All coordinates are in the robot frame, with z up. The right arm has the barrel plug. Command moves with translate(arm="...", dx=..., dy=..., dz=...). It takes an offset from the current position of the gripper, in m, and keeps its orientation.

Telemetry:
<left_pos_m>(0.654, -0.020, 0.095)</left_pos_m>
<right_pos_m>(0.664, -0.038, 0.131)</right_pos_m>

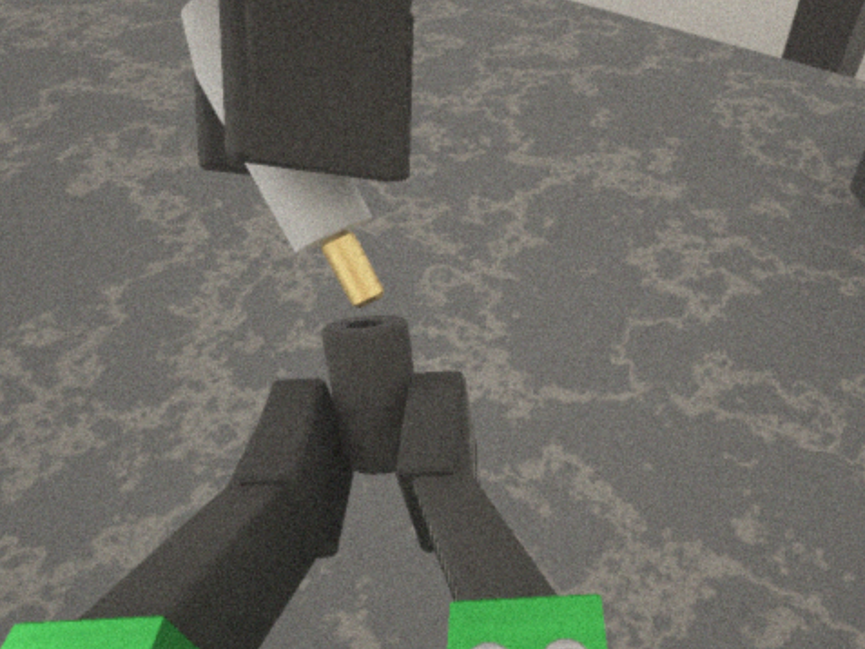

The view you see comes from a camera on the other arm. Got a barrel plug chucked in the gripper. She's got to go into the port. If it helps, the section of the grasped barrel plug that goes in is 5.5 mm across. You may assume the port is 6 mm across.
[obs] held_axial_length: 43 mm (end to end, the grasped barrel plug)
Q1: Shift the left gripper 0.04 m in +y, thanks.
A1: translate(arm="left", dx=0.000, dy=0.040, dz=0.000)
